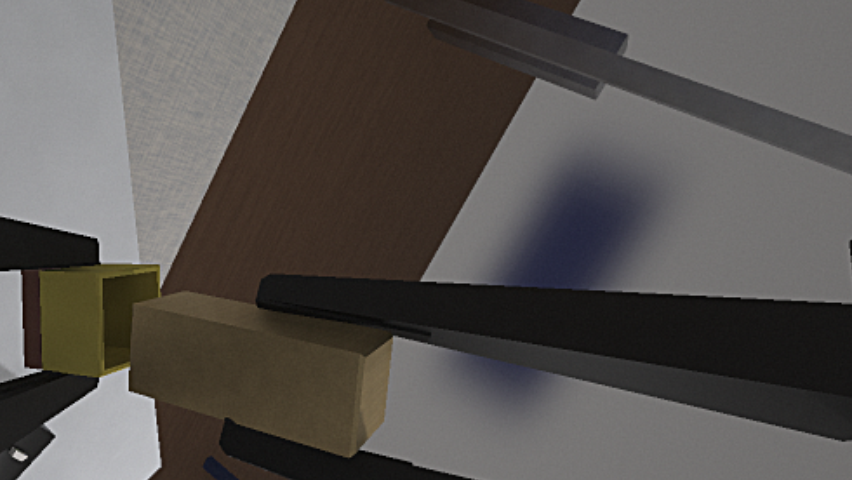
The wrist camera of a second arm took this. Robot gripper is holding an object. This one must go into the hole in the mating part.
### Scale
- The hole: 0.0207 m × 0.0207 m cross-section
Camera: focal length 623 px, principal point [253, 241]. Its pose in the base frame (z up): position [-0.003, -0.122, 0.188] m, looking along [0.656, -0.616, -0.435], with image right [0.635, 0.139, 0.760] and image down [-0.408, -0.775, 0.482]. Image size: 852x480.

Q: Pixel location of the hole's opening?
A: [132, 317]
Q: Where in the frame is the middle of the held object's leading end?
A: [155, 337]
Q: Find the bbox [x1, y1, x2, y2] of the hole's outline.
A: [102, 270, 159, 370]
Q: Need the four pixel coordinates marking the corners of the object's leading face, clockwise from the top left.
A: [132, 306], [180, 294], [175, 365], [128, 385]
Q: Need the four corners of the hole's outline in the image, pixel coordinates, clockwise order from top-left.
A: [102, 278], [157, 270], [159, 351], [104, 370]
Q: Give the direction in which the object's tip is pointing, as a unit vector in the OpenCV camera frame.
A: [-0.88, -0.13, 0.46]
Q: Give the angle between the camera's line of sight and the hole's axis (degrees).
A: 52°
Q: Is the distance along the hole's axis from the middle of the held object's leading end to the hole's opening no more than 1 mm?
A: No
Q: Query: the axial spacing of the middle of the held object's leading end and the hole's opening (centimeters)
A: 0.64 cm
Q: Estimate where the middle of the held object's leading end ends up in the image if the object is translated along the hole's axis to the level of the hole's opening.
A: [133, 335]
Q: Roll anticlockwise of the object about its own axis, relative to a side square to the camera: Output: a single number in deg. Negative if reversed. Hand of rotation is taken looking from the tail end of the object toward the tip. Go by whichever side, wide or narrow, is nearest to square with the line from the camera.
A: 20
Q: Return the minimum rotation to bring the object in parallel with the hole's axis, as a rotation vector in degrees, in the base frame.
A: [-6, 4, 0]
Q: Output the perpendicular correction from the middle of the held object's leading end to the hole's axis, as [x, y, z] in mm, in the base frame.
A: [1.4, 3.7, -2.1]
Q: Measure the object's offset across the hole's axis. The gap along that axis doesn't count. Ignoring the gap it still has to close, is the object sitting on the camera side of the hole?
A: No
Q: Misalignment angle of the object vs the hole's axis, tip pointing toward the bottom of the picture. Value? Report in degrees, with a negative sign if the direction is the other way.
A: -7
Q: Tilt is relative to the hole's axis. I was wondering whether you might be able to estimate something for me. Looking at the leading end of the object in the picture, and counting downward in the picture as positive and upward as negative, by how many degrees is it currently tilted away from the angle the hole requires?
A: -7°
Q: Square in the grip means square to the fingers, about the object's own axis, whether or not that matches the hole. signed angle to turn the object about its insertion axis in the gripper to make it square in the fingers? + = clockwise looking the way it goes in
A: +30°
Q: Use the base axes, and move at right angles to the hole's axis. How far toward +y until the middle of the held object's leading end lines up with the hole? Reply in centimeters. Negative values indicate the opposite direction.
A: 0.37
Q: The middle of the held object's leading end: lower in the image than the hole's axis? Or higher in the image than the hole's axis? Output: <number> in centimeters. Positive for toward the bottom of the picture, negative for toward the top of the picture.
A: 0.43
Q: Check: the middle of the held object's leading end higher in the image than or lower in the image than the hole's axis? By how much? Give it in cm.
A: Lower, 0.43 cm
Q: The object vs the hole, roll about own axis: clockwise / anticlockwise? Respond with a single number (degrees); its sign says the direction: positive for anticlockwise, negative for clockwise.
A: 2
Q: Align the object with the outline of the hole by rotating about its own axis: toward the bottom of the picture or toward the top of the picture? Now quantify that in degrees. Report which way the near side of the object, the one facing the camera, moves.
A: Up, 2°
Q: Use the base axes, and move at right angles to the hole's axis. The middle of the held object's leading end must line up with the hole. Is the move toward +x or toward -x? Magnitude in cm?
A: +x, 0.14 cm
